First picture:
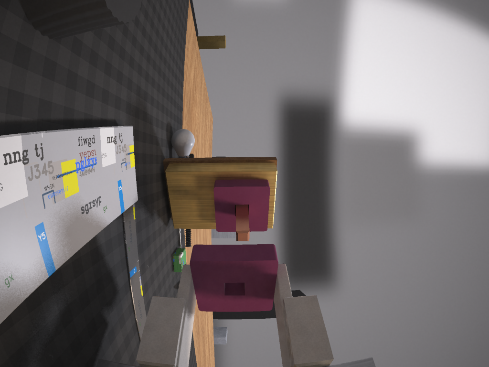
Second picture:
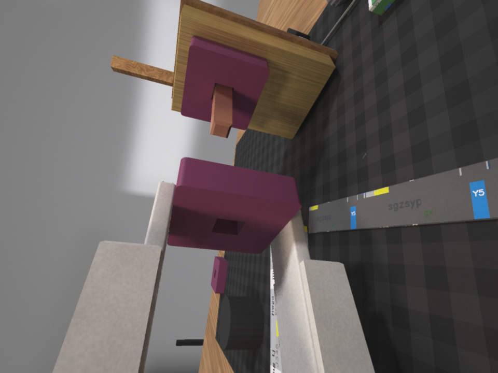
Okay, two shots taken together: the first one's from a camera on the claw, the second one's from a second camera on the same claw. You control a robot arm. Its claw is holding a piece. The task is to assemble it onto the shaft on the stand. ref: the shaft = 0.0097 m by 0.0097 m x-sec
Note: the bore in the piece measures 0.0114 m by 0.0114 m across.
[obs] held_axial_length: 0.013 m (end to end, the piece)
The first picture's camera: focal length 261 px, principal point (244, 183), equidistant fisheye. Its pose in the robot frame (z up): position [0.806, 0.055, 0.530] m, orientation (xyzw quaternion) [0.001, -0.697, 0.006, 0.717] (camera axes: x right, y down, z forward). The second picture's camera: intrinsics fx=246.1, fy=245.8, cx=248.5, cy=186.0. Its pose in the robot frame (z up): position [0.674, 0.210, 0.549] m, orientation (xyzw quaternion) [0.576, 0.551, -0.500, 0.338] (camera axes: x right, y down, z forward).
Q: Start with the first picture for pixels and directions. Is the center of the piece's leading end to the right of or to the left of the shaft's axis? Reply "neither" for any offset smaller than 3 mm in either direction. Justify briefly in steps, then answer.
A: Leading end at (234, 272), shaft at (242, 237)
Gap along the axis ≈ 39.6 mm
Pushed straight on, it lands at (234, 231)
Its miss has a component of 7.9 px to the left
Scale that way ≈ 1.41 px/mm
Offset = 7.9 / 1.41 = 5.6 mm
Answer: left

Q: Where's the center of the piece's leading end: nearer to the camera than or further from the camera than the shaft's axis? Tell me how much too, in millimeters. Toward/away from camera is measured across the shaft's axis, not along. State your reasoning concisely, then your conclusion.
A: The first picture: leading end at (234, 272), shaft at (242, 237)
The second picture: leading end at (228, 201), shaft at (220, 131)
Let g be the gap along the axis, d the offset away from the first picture's camera, and s the offset to the right in the first picture
s ≈ -5.6 mm
In the first picture it looks 21.0 mm out along the axis: 0.63 g + 0.77 d + 0.02 s = 21.0
In the second picture it looks 29.6 mm out along the axis: 0.63 g - 0.76 d - 0.15 s = 29.6
Solving: g = 39.6 mm, d = -5.0 mm
Answer: 5.0 mm nearer

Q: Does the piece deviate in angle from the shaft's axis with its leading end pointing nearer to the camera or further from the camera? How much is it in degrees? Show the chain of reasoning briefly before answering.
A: If it were straight, the piece would be seen about 47° from end-on
It's seen about 47° from end-on
Its rear end leans 47 - 47 = 0°
Answer: 0 deg
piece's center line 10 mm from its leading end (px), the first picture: (234, 285)
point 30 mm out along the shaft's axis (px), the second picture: (218, 174)
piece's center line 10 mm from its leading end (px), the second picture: (228, 221)
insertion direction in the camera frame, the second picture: [-0.04, -0.78, 0.62]
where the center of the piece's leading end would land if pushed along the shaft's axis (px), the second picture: (228, 140)
